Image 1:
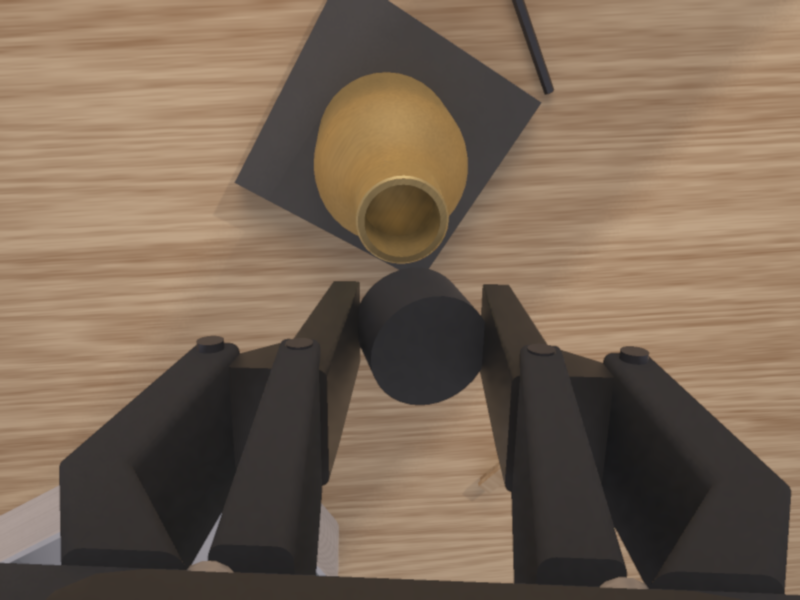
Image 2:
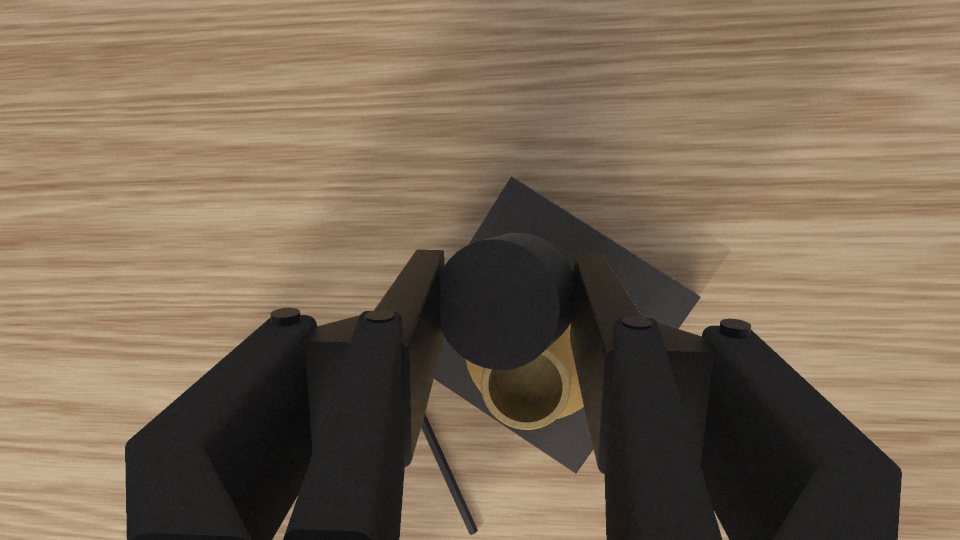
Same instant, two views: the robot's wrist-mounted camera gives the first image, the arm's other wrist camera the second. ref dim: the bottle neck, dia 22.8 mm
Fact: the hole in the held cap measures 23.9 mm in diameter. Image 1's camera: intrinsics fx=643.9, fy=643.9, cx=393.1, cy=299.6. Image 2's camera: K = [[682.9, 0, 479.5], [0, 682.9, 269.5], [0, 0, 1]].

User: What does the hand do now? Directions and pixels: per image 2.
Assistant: Tilt the held cap's tail end 12 degrees to the right, pivoting on its leading end. Shift the held cap 1 mm to the right and 25 mm toward the bottom of the picture. Then guide it straight on.
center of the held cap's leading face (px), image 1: (409, 319)
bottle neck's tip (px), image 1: (402, 221)
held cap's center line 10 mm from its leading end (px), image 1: (421, 337)
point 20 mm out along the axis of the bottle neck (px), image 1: (409, 254)
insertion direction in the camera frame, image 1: [-0.06, -0.46, 0.89]
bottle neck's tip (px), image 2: (525, 386)
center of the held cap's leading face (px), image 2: (519, 292)
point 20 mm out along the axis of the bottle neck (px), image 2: (517, 410)
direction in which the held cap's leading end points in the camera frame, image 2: [0.35, -0.13, 0.93]
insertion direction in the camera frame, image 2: [0.15, -0.10, 0.98]
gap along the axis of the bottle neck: 5 mm
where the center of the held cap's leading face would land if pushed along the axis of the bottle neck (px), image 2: (521, 289)
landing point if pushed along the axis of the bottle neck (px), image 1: (407, 309)
